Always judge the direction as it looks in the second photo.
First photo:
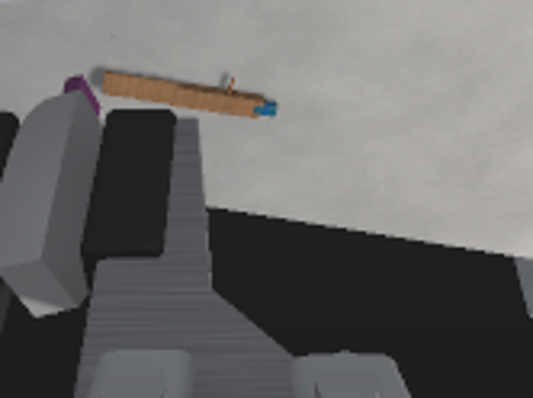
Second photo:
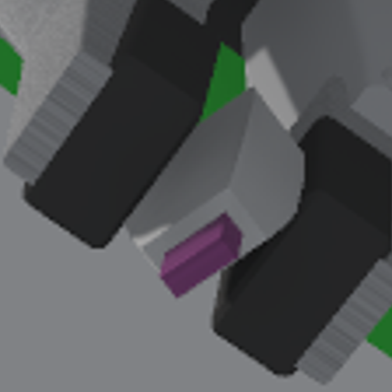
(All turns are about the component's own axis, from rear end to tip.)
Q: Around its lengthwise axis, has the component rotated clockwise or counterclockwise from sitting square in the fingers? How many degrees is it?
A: Clockwise, 18°
